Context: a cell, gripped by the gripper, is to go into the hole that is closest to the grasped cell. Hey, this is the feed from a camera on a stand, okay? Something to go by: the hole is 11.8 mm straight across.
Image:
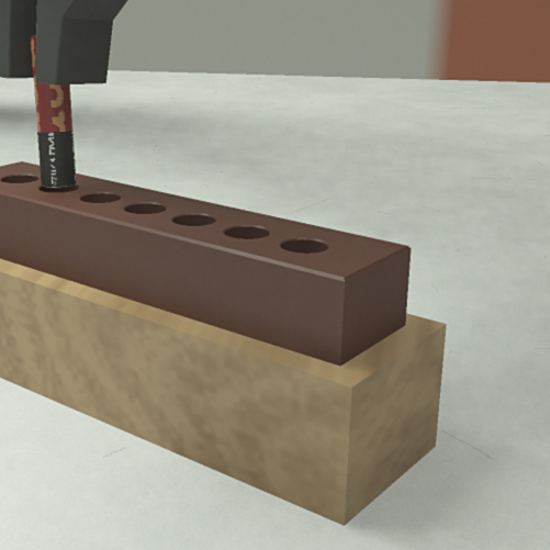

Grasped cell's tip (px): (58, 185)
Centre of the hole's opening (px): (58, 187)
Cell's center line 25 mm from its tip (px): (53, 101)
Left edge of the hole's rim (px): (38, 188)
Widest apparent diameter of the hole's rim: 39 px
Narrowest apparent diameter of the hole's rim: 10 px
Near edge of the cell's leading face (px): (59, 187)

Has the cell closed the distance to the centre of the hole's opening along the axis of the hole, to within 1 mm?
Yes
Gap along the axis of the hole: 0.8 mm
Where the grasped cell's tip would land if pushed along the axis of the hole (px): (59, 187)

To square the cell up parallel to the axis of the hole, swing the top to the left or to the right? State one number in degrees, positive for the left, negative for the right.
-1

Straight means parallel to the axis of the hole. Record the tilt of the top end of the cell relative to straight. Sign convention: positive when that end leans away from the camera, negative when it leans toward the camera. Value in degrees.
7°

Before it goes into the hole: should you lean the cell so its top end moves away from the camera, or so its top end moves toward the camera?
toward
